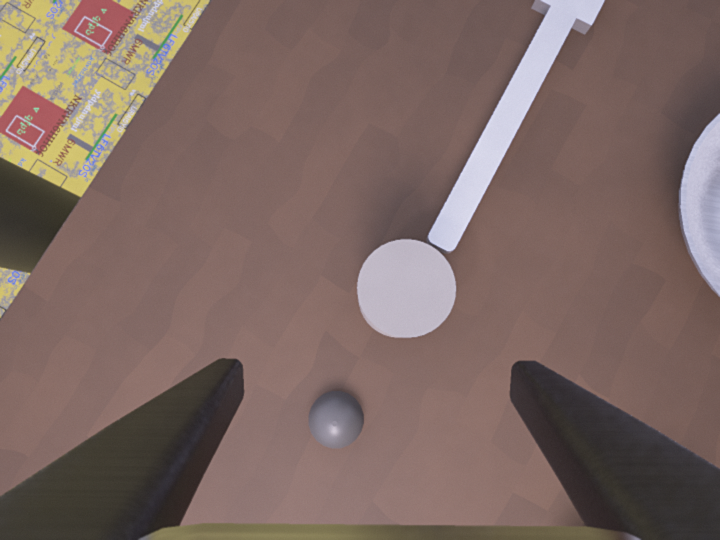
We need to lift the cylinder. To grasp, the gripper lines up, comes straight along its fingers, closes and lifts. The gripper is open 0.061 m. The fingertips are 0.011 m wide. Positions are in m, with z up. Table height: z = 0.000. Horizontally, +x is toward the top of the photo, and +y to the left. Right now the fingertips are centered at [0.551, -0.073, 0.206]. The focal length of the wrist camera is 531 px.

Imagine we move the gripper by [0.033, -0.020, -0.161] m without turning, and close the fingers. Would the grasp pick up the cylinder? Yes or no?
Yes

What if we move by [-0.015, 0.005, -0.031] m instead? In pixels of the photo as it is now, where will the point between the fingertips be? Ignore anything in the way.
[354, 425]

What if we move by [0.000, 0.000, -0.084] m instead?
[371, 363]
